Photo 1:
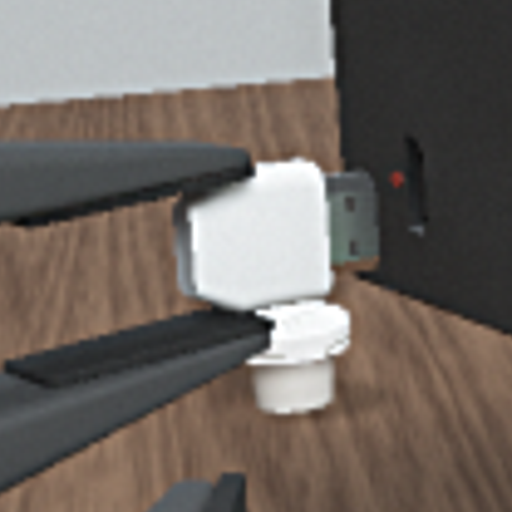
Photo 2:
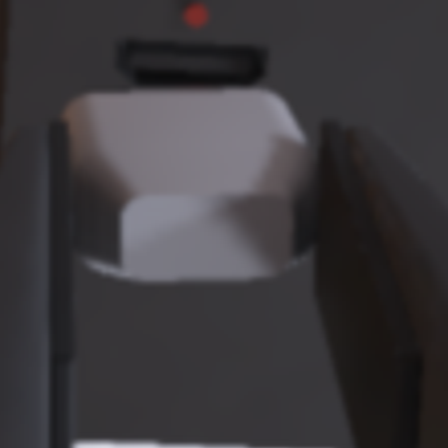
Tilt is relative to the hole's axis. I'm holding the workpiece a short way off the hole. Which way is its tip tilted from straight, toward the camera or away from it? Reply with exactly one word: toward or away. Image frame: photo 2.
away

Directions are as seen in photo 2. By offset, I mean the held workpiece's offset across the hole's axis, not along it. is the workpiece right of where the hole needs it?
no

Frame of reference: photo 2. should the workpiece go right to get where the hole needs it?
yes

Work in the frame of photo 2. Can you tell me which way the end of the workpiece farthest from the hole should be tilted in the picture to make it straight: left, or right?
Left

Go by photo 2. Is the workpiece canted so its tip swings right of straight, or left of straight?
Left

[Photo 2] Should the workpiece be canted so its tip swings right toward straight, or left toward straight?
Right

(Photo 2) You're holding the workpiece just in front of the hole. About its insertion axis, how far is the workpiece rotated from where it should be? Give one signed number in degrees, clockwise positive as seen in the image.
-4°

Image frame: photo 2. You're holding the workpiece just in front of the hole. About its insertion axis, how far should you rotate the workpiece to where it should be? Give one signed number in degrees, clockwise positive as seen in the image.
+4°
